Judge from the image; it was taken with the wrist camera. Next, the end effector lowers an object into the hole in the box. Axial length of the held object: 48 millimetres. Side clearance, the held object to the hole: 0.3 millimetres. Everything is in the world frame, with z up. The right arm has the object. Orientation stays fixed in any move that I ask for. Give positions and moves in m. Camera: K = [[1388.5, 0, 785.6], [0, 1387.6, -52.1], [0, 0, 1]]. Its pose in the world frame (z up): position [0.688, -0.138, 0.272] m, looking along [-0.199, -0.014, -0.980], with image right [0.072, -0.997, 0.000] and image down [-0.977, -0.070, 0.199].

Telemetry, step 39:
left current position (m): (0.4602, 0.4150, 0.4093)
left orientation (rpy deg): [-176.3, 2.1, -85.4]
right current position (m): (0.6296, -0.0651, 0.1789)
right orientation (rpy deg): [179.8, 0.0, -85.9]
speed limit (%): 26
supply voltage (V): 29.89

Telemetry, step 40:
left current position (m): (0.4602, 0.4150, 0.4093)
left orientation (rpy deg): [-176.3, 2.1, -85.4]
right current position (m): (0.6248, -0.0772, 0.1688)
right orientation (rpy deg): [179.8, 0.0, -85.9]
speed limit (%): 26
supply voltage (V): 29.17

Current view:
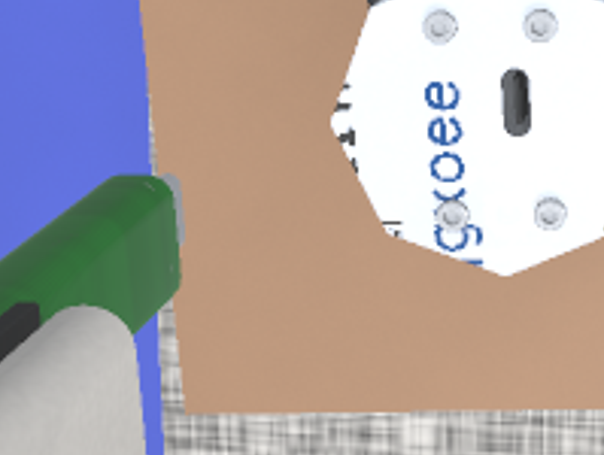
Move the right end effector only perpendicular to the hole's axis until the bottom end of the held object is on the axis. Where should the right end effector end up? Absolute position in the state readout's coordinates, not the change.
(0.6270, -0.1067, 0.1688)
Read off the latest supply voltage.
29.17 V
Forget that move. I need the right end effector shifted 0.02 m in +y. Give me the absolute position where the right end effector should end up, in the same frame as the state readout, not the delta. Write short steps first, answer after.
Now at (0.6248, -0.0772, 0.1688)
Move by (0.0000, 0.0200, 0.0000)
x: 0.6248 + 0.0000 = 0.6248
y: -0.0772 + 0.0200 = -0.0572
z: 0.1688 + 0.0000 = 0.1688
Final answer: (0.6248, -0.0572, 0.1688)
